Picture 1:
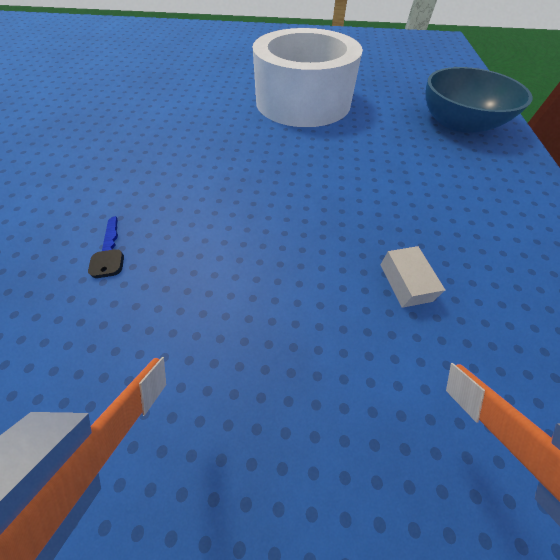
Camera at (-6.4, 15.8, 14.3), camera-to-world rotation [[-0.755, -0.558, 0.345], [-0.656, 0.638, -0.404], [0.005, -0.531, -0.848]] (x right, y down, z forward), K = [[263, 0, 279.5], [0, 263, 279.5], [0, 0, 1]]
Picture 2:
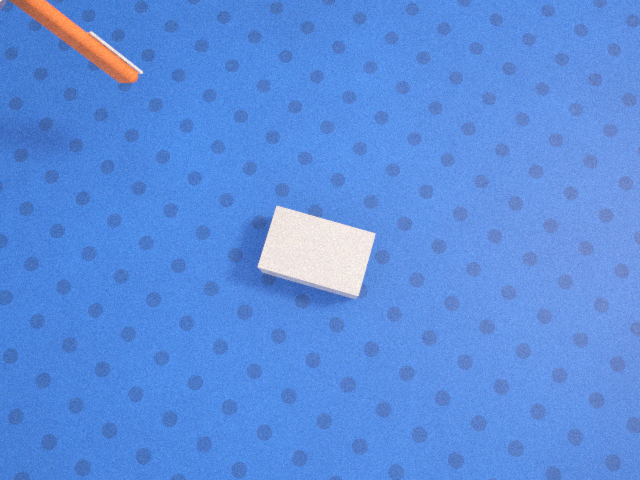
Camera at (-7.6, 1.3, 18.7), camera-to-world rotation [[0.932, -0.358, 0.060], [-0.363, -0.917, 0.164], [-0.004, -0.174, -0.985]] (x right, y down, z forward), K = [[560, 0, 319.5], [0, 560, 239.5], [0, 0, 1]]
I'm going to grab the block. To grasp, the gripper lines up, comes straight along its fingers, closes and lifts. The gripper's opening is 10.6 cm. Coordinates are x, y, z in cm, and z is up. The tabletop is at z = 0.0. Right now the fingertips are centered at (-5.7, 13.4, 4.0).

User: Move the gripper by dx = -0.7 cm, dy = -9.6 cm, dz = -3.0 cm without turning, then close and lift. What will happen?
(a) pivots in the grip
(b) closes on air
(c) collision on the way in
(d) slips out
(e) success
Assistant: e
